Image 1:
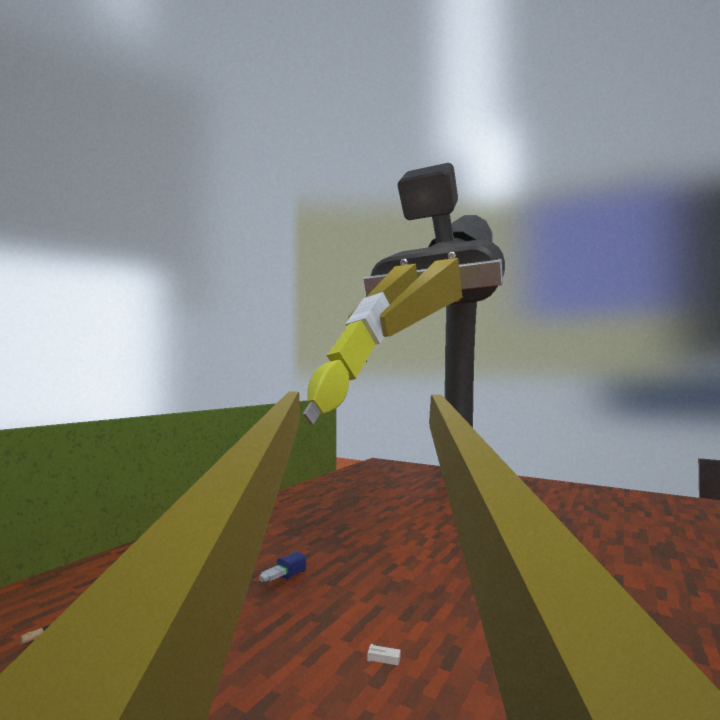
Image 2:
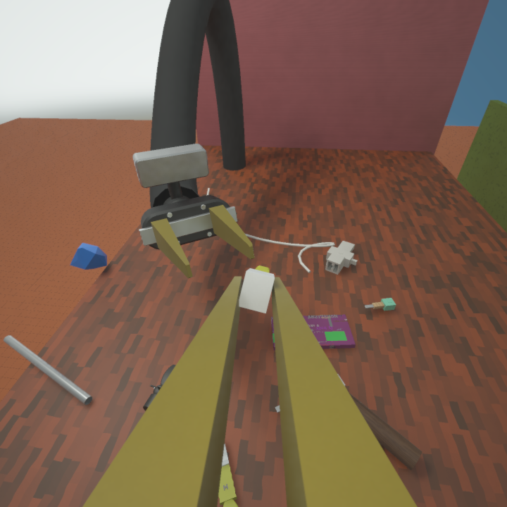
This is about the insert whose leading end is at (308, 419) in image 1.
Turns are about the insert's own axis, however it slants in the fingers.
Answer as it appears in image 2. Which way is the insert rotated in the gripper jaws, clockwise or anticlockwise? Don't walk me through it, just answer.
clockwise
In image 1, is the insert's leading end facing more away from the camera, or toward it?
toward
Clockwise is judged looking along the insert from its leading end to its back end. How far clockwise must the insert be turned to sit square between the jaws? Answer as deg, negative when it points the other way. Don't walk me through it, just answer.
12.8
